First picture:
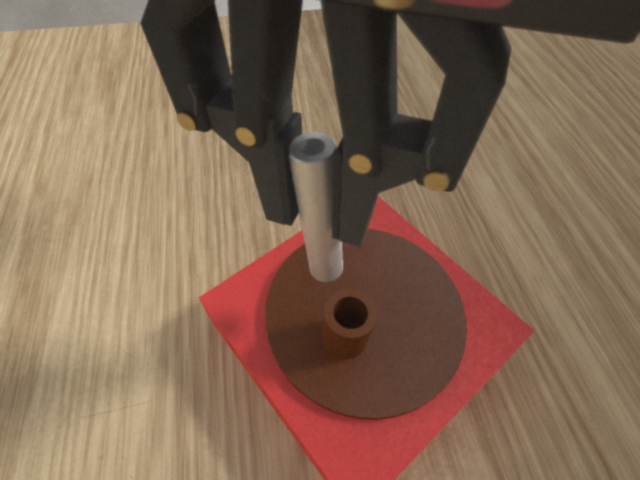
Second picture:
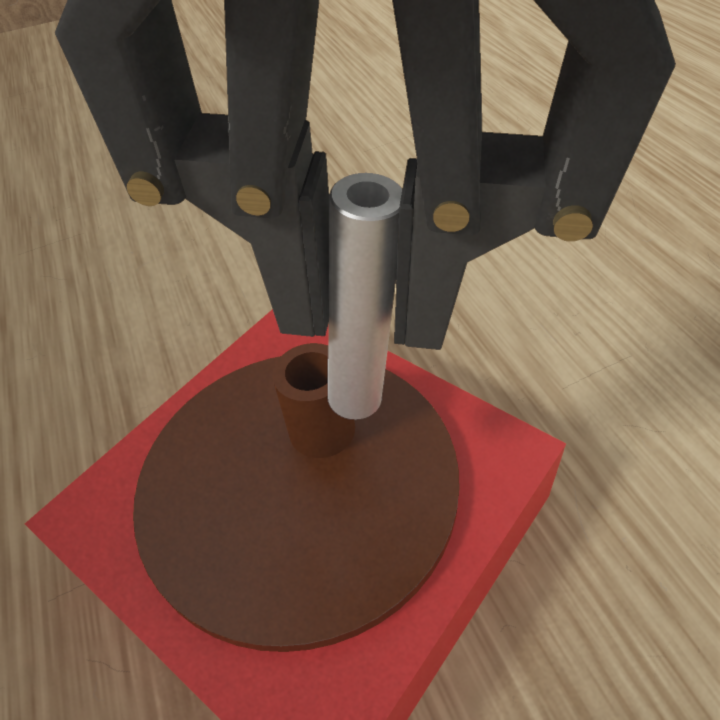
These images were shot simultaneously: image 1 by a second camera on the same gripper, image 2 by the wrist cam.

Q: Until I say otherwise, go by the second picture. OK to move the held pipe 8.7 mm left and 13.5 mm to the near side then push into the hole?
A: No. That move goes the wrong way. Swing the held pipe's rear end 6.3° left and 3.3° to the far side, pivoting on its lower end. Move the held pipe 8.7 mm left and 13.5 mm to the far side. Then slide it straight in.
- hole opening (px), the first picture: (350,312)
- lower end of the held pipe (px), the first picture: (326,267)
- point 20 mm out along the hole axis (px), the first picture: (357,284)
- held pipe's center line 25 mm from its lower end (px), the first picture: (320,219)
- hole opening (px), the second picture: (309,370)
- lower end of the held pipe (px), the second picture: (354,396)
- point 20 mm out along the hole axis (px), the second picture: (296,308)
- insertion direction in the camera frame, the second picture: [0.07, 0.65, 0.76]
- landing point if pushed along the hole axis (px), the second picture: (356,410)
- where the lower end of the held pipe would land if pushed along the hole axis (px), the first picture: (325,274)
